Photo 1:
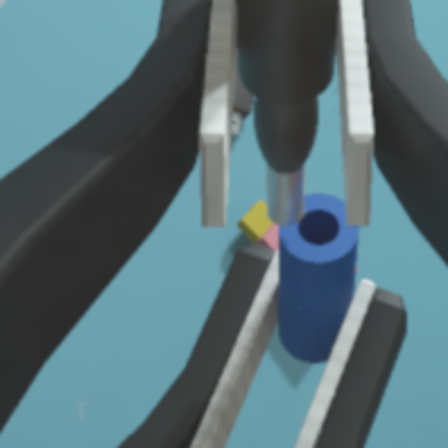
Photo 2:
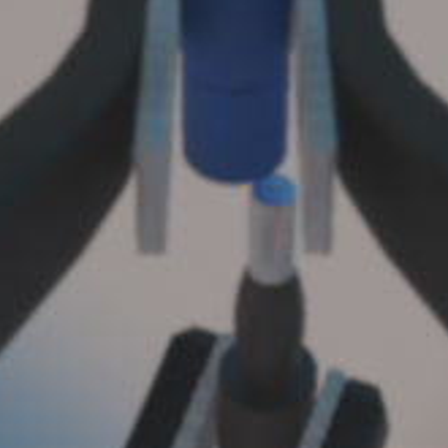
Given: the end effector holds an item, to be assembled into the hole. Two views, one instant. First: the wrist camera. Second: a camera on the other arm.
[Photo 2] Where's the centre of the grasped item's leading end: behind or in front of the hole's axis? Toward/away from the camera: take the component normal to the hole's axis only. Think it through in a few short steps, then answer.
Photo 2: tip at x=273, y=189, hole at x=234, y=146
Photo 1: tip at x=285, y=211, hole at x=318, y=227
Let g be the gap along the axis, d the offset away from photo 2's camera, and s the offset to the right in photo 2
s ≈ 3.6 mm
In photo 2 it looks 3.9 mm out along the axis: 0.71 g - 0.71 d + 0.01 s = 3.9
In photo 1 it looks 1.7 mm out along the axis: 0.55 g + 0.79 d + 0.27 s = 1.7
Solving: g = 3.8 mm, d = -1.7 mm
=> in front
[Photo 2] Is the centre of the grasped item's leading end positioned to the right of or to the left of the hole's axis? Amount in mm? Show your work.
Tip at x=273, y=189, hole at x=234, y=146
Gap along the axis ≈ 3.7 mm
Pushed straight in, it lands at x=274, y=161
Its miss has a component of 39.9 px to the right
Scale that way ≈ 11.14 px/mm
Offset = 39.9 / 11.14 = 3.6 mm
=> right, 3.6 mm
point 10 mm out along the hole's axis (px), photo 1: x=320, y=177
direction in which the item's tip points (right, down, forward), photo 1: [-0.05, 0.69, 0.72]
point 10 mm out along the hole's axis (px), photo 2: x=233, y=222
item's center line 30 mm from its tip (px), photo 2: x=267, y=396
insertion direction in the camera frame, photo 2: [0.04, -0.78, -0.62]
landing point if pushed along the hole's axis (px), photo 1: x=285, y=229
